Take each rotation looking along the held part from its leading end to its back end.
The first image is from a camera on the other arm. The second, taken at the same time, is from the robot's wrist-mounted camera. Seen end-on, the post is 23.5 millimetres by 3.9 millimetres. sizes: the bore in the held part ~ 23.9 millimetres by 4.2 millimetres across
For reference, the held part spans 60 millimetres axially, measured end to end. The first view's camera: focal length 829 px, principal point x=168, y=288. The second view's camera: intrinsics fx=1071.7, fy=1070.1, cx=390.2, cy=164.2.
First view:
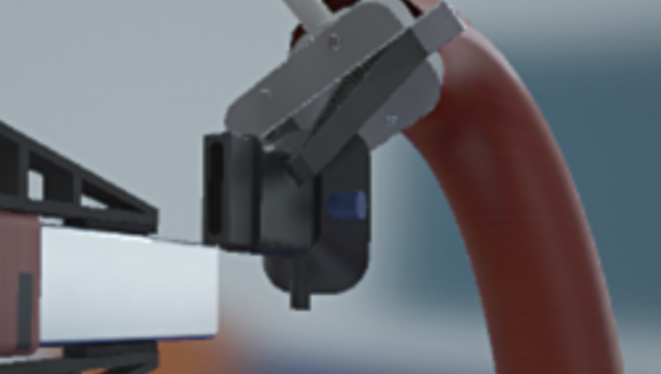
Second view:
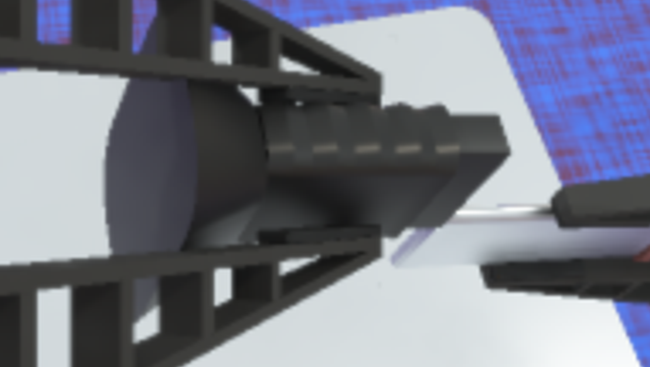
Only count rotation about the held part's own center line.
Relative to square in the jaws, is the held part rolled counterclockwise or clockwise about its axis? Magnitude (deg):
30° clockwise
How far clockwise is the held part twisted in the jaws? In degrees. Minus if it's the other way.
30
